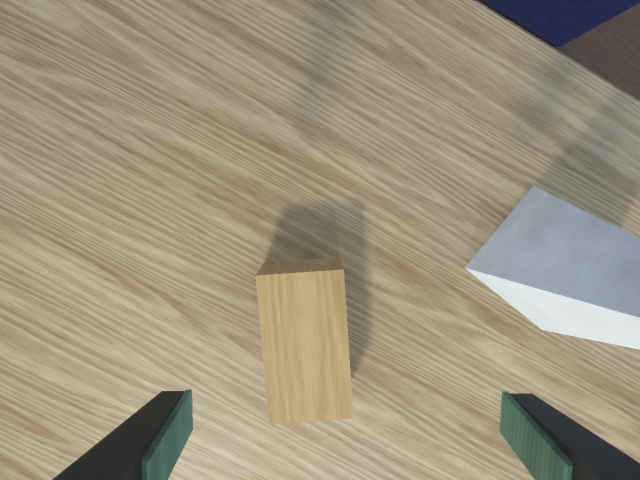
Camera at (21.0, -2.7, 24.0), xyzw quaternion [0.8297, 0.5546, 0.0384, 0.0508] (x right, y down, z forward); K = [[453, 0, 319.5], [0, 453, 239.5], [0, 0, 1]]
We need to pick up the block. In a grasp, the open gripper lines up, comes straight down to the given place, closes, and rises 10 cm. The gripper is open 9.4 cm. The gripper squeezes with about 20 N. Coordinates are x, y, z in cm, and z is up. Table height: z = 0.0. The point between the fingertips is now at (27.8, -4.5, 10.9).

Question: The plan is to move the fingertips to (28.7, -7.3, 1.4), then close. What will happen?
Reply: It's held firmly, and lifts cleanly.
